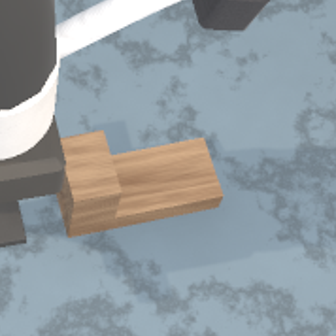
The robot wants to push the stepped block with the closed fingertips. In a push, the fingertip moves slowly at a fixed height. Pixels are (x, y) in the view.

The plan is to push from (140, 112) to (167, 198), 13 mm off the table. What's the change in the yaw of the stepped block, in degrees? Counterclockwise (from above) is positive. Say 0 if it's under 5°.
-45
